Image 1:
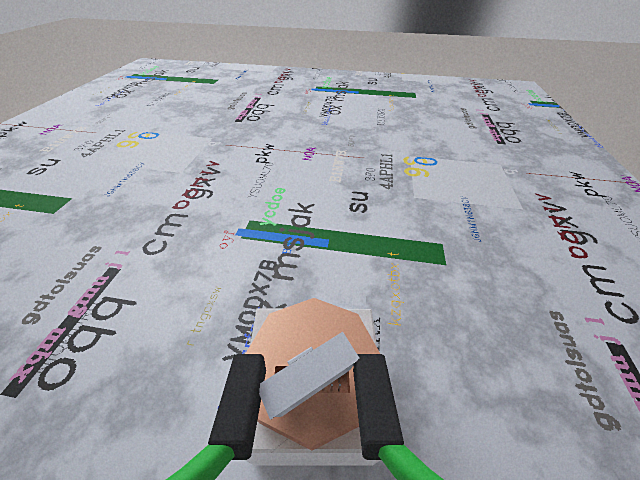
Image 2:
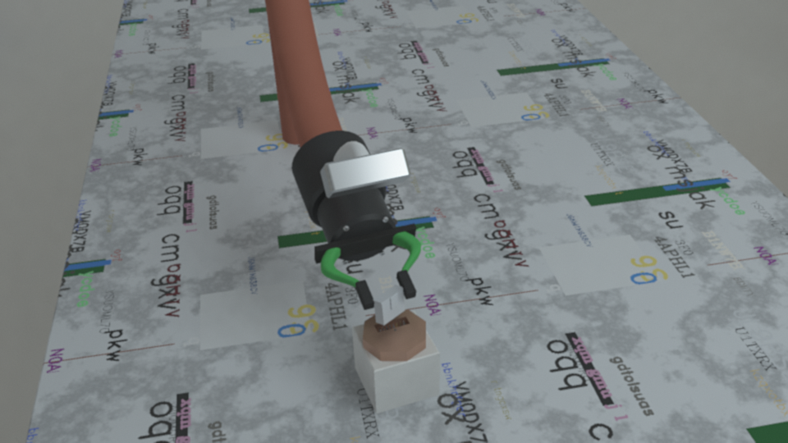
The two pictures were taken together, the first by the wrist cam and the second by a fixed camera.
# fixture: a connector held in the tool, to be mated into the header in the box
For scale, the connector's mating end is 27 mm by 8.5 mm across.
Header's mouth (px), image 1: (311, 379)
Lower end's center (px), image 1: (311, 380)
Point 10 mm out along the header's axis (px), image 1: (311, 369)
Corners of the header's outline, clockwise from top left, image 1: (275, 365), (348, 366), (350, 393), (272, 392)
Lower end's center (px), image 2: (390, 316)
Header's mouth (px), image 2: (392, 324)
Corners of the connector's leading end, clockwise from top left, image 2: (376, 322), (397, 307), (405, 310), (384, 325)
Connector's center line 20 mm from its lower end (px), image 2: (388, 295)
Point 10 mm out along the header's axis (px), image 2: (391, 315)
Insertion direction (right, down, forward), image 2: [0.03, 0.82, 0.58]
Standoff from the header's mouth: 6.7 mm
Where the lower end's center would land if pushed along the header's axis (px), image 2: (391, 322)
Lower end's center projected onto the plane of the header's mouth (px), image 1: (311, 386)
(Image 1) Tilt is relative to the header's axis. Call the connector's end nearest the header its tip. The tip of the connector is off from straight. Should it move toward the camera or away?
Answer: toward
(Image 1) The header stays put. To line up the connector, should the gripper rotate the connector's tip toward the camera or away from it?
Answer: Rotate the tip 11° toward the camera.
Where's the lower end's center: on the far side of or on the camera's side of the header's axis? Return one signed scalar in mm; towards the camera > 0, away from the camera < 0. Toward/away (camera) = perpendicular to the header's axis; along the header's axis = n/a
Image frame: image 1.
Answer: 2.4
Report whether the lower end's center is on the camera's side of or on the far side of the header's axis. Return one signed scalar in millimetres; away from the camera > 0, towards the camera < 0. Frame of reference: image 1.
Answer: -2.4
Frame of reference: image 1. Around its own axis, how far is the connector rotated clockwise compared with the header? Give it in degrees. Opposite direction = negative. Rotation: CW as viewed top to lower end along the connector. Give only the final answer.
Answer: -31
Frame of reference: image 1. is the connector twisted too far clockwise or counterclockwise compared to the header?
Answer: counterclockwise
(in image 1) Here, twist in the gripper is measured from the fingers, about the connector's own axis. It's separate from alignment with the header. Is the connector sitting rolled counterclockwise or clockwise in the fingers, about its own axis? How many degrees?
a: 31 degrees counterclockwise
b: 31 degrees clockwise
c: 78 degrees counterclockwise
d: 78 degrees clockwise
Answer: a
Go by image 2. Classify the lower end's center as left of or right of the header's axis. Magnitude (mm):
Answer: Left, 0.7 mm
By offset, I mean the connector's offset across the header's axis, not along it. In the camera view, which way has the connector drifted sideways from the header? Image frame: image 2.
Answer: To the left
